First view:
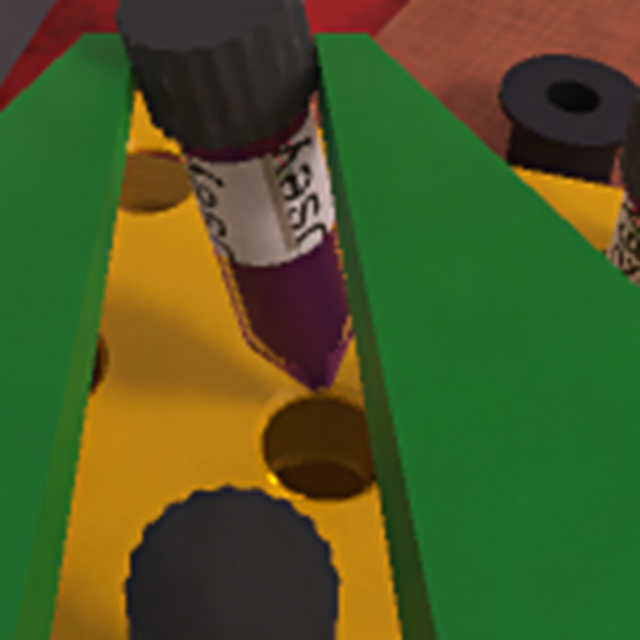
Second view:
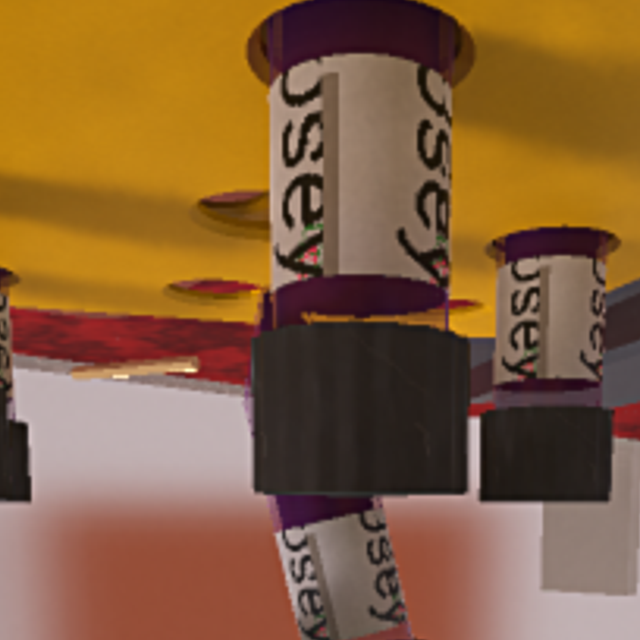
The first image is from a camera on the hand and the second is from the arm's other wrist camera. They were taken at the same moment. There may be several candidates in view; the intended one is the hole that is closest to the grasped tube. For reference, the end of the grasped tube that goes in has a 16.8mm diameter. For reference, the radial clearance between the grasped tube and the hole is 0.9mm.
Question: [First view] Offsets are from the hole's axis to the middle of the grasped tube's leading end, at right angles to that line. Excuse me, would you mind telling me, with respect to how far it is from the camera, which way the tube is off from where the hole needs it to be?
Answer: Too far from the camera
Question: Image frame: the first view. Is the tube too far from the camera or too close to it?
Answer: Too far from the camera, by 3.9 mm.
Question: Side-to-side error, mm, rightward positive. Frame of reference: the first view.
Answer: -1.3 mm
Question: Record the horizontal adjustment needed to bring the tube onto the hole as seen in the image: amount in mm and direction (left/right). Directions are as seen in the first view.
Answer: 1.3 mm right
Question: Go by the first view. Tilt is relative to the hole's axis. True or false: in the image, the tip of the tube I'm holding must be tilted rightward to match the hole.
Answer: False
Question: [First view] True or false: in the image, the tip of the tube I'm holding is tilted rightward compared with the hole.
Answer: True
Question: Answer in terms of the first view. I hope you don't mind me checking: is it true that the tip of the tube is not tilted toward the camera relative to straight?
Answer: Yes
